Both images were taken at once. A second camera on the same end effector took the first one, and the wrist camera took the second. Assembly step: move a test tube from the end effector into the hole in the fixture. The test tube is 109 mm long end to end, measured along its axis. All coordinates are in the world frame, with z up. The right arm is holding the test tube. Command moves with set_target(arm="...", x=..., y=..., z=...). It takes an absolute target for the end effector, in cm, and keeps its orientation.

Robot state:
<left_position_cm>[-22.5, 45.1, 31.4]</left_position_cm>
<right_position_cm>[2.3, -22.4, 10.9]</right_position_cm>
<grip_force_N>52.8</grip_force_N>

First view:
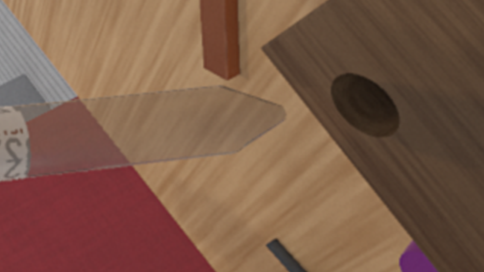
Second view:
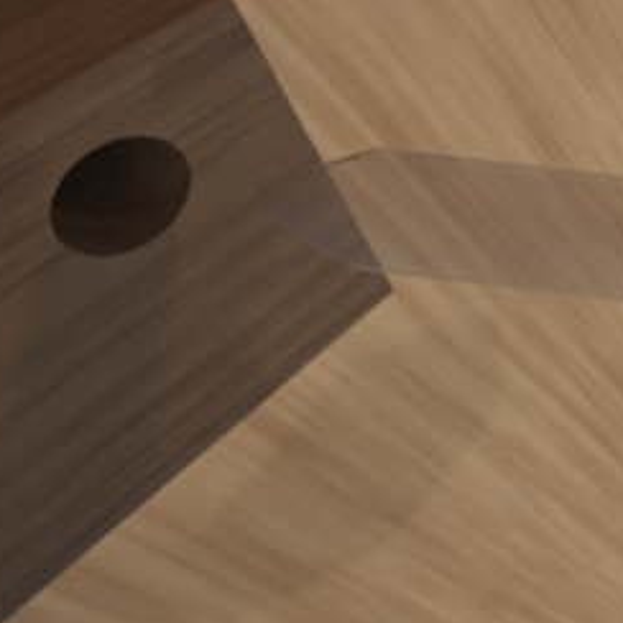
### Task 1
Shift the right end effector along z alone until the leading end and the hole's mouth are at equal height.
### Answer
set_target(arm="right", x=2.3, y=-22.4, z=9.4)

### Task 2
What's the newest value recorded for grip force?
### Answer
52.8 N
